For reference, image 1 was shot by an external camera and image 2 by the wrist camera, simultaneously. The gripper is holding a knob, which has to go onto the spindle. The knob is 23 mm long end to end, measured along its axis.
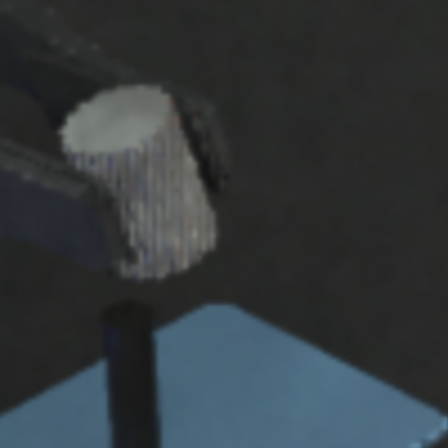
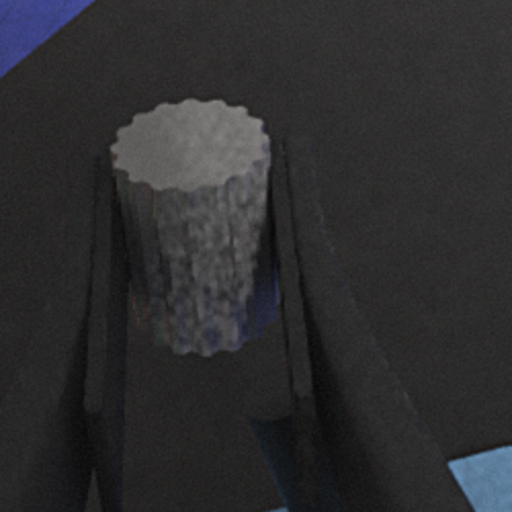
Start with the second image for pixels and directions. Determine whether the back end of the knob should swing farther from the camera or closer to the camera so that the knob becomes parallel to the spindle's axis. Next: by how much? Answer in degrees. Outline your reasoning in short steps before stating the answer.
If it were straight, the knob would be seen about 56° from end-on
It's seen about 48° from end-on
Its back end leans 56 - 48 = 8° closer to the camera, so its bottom points farther from the camera
Final answer: 8° farther
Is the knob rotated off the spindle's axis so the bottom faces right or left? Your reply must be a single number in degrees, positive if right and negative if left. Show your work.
Bottom at (207, 303)
20 mm back along its center line: (192, 166)
If it were straight, that would be at (149, 165)
The difference has a component of 39.1 px right
At about 9.01 px/mm, that's 39.1 / 9.01 = 4.3 mm
Its back end leans asin(4.3 / 20) = 12° that way, so its bottom points left
Final answer: -12
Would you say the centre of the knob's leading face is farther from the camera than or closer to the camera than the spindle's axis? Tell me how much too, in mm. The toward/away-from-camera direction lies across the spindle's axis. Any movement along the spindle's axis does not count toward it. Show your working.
The second image: bottom at (207, 303), spindle at (275, 396)
The first image: bottom at (162, 243), spindle at (127, 314)
Let g be the gap along the axis, d the offset away from the second image's camera, and s the offset to the right in the second image
s ≈ -3.3 mm
In the second image it looks 12.7 mm out along the axis: 0.78 g + 0.62 d + 0.01 s = 12.7
In the first image it looks 10.3 mm out along the axis: 0.85 g - 0.32 d - 0.41 s = 10.3
Solving: g = 12.4 mm, d = 5.0 mm
Final answer: 5.0 mm farther
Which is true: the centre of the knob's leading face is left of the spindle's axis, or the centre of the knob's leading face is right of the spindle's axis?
left
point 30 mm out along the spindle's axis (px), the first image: (116, 140)
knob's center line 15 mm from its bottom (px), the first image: (133, 163)
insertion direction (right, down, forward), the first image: [0.07, 0.93, 0.36]
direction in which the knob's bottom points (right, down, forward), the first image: [0.31, 0.85, 0.42]
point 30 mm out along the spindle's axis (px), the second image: (192, 191)
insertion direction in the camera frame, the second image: [0.33, 0.85, 0.41]
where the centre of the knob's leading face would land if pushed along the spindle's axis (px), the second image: (240, 382)
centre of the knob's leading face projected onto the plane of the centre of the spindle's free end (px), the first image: (166, 314)
